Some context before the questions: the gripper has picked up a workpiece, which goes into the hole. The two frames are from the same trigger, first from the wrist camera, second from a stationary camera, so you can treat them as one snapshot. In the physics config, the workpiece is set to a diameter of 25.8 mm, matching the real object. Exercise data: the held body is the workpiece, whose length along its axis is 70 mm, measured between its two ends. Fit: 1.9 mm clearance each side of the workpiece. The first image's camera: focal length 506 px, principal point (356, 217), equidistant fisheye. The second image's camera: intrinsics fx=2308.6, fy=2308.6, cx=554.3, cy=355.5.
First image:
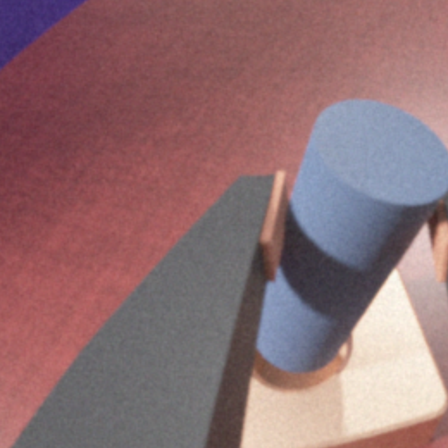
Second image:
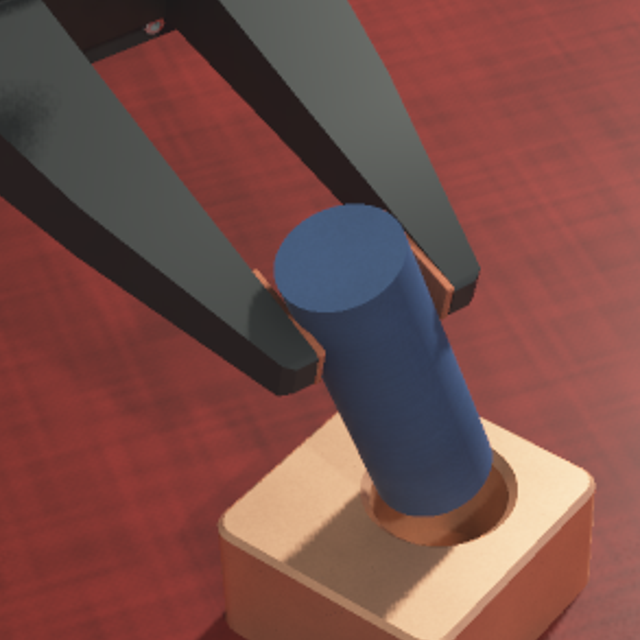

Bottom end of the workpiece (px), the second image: (432, 465)
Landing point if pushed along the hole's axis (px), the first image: (300, 342)
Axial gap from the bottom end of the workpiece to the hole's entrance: 7.5 mm
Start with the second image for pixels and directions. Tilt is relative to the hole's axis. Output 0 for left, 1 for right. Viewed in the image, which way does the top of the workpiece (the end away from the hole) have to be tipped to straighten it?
1
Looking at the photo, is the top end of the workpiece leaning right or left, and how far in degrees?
Left, 14.2°
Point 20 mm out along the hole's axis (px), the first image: (288, 305)
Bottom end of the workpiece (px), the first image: (297, 330)
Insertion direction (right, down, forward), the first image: [-0.01, 0.66, 0.75]
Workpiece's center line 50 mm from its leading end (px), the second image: (369, 322)
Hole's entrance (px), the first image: (296, 340)
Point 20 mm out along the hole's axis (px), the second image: (439, 421)
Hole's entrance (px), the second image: (439, 488)
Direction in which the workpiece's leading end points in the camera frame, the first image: [-0.30, 0.62, 0.72]
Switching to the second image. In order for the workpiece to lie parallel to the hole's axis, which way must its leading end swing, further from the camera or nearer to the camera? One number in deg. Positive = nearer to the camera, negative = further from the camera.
10.3
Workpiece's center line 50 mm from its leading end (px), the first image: (351, 219)
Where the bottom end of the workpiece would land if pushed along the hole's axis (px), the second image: (432, 489)
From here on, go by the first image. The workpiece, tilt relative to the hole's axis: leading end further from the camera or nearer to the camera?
Further
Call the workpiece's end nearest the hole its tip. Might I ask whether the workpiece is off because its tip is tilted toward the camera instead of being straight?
No
